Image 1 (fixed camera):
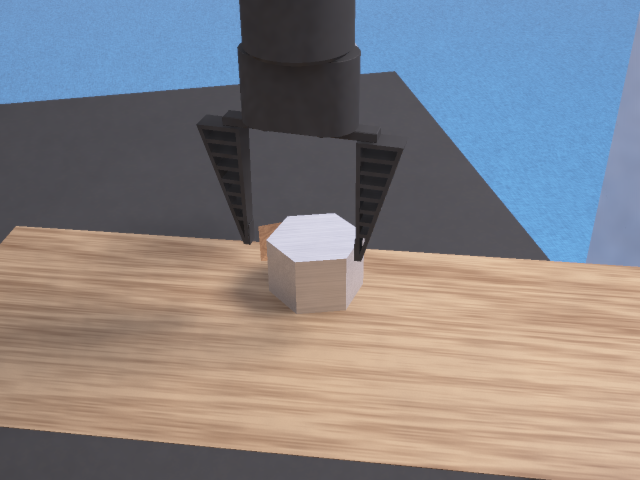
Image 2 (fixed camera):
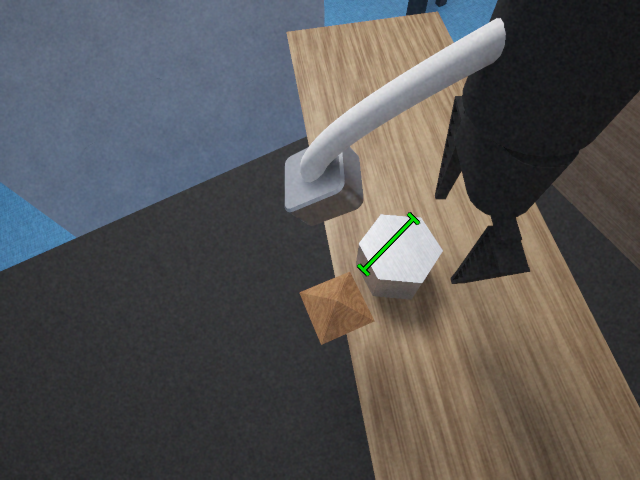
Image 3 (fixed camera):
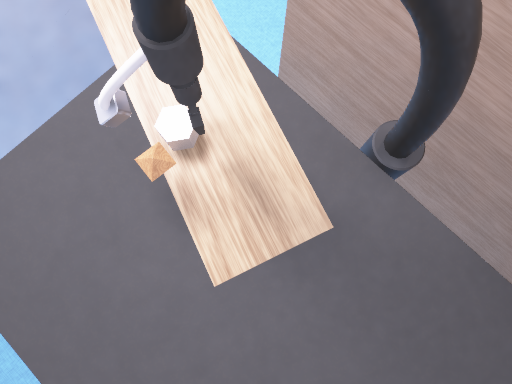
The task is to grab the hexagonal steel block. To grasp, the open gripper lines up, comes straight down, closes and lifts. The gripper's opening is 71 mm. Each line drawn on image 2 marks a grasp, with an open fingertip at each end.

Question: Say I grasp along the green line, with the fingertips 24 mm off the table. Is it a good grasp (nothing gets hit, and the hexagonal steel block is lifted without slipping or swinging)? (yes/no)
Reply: no
